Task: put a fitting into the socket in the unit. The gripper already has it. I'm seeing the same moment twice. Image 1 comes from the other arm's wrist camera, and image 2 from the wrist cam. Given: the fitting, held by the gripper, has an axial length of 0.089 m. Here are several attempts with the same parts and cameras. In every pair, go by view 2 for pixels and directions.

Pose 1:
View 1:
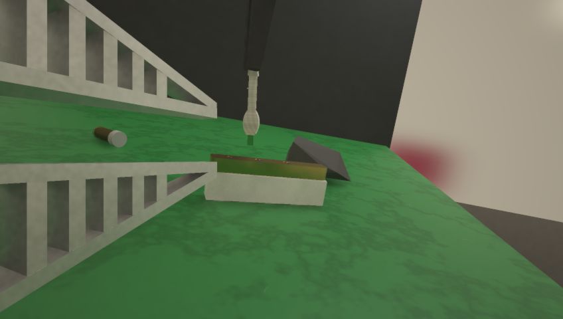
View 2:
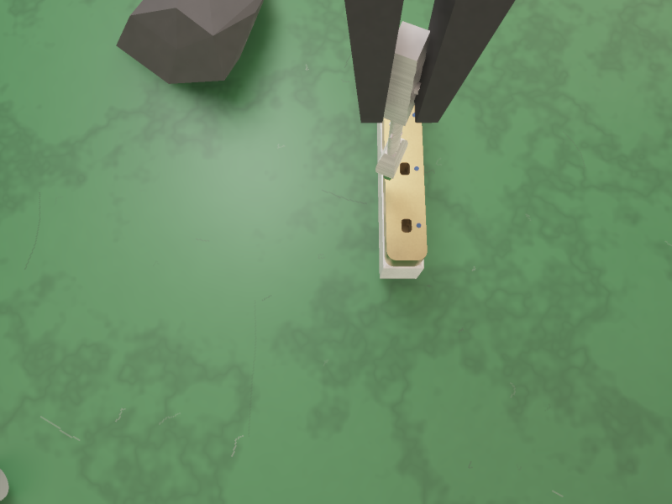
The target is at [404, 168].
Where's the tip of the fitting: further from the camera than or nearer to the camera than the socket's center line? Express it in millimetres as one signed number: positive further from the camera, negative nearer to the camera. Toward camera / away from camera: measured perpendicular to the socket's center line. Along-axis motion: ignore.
-9

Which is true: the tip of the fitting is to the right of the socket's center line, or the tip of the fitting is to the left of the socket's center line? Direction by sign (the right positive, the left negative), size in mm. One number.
-6

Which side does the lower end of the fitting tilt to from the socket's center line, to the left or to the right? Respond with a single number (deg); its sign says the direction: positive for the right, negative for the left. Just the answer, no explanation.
1
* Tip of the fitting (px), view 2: [389, 174]
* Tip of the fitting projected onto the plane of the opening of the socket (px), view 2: [386, 184]

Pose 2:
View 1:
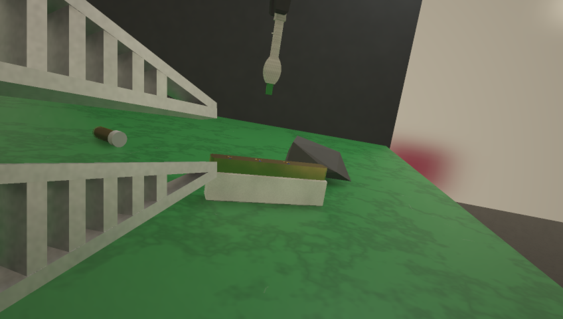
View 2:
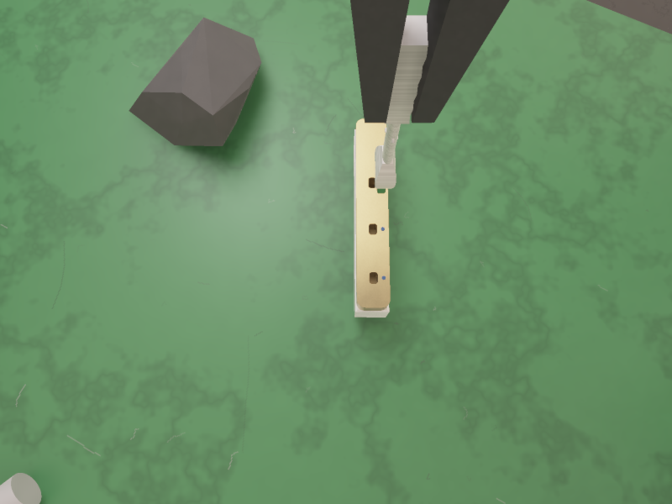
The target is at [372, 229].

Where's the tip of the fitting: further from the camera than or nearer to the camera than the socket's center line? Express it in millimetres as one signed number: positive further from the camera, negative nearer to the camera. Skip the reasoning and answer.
0

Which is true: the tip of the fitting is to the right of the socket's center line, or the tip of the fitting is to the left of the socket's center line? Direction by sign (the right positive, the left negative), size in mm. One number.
0

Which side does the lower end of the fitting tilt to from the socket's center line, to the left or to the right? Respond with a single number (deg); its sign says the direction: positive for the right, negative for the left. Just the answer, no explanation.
0
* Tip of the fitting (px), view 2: [381, 188]
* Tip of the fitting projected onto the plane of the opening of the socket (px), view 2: [372, 229]

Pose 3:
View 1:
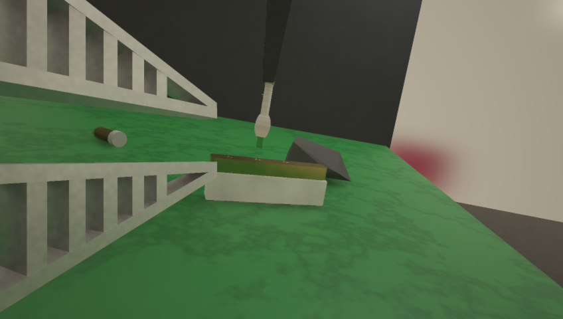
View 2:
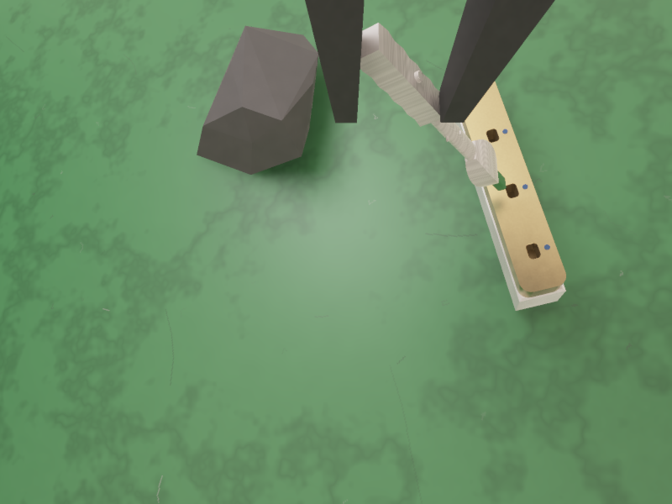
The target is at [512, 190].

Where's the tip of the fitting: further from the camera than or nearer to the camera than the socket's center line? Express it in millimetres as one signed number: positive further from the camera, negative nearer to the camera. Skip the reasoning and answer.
-2

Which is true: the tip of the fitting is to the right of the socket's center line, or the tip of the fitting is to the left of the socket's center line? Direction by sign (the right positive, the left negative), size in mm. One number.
-4

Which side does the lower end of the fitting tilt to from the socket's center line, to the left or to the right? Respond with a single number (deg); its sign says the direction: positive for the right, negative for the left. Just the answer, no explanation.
21
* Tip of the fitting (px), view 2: [501, 184]
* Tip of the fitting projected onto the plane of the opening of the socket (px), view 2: [500, 194]

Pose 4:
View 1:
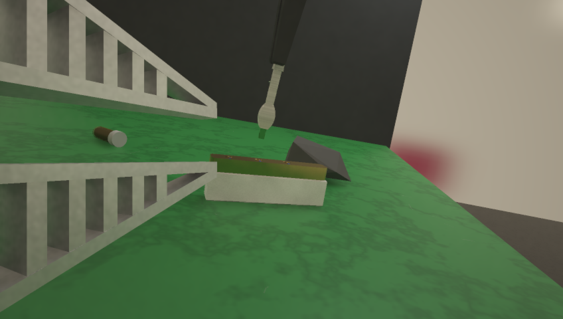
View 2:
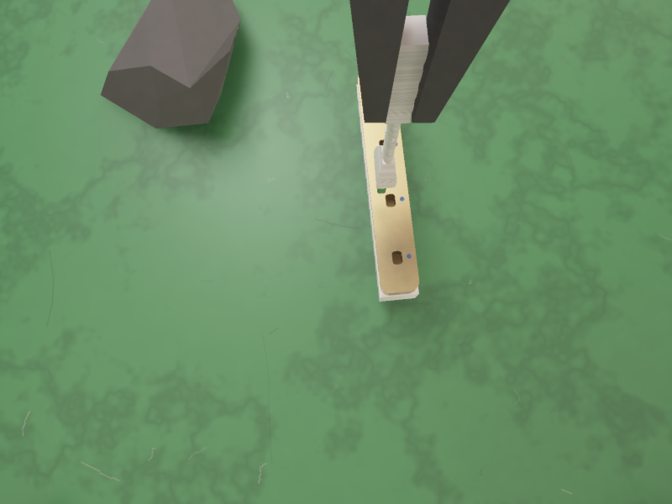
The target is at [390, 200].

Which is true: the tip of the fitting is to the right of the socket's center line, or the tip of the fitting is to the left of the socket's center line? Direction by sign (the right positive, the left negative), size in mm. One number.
-4

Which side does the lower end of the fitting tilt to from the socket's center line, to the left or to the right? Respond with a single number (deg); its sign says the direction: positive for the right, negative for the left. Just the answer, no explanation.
-3
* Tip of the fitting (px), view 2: [381, 188]
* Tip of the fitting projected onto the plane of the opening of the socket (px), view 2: [380, 200]

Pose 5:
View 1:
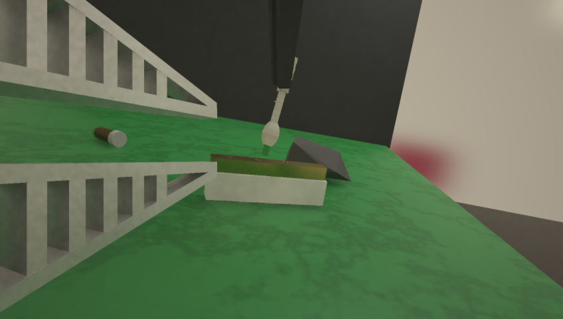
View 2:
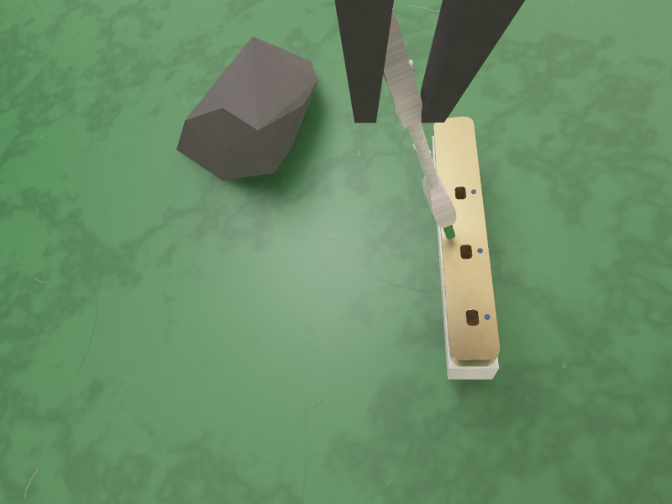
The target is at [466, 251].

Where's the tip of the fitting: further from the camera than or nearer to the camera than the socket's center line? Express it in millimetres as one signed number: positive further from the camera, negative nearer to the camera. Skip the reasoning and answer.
5

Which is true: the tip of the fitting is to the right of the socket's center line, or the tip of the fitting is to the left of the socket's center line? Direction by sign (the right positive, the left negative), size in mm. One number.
-6

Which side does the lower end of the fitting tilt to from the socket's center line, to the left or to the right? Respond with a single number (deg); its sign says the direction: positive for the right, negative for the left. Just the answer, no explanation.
13
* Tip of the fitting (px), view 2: [449, 233]
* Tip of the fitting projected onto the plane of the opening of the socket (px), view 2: [449, 237]

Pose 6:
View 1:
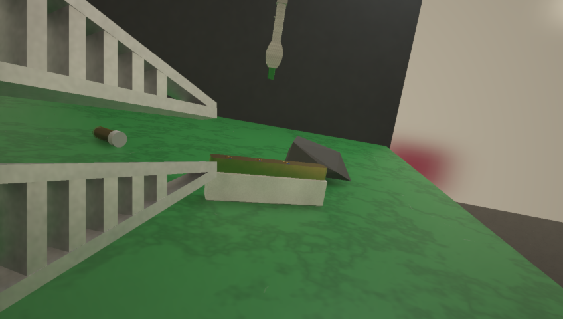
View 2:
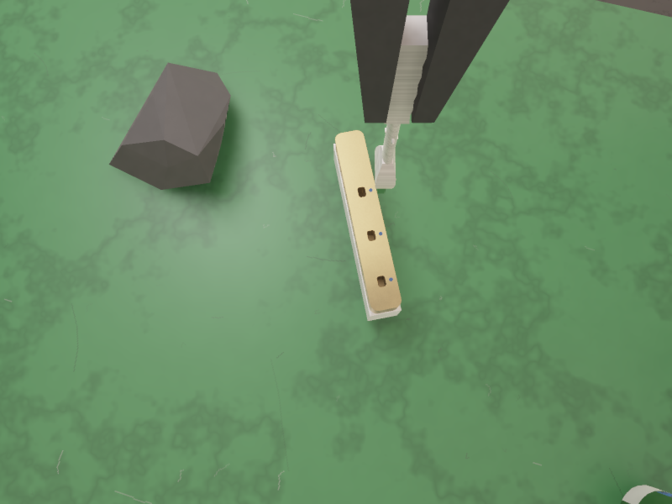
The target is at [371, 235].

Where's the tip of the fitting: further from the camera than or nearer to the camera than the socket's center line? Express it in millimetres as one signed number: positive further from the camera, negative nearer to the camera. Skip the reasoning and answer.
0

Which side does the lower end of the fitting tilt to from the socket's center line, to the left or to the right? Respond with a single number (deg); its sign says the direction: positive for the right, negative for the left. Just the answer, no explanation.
0
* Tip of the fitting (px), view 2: [380, 188]
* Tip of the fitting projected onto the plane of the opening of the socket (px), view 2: [371, 236]
